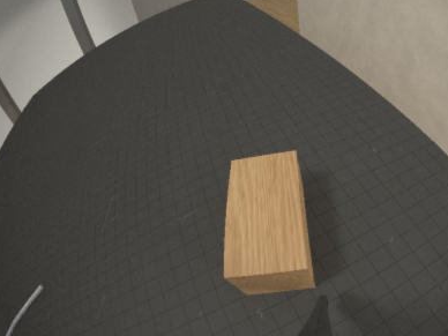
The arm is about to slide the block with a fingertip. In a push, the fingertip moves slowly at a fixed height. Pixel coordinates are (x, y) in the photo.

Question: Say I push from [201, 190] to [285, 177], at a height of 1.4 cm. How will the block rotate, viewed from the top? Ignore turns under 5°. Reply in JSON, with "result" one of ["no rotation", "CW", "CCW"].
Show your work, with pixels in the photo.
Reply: In the photo, it goes mostly right.
The center of mass is at [269, 222]. Projected to the push's height, it's at [272, 227].
The push's line passes above the center of mass.
Pushing right, above the center of mass, turns it clockwise.
Answer: {"result": "CW"}
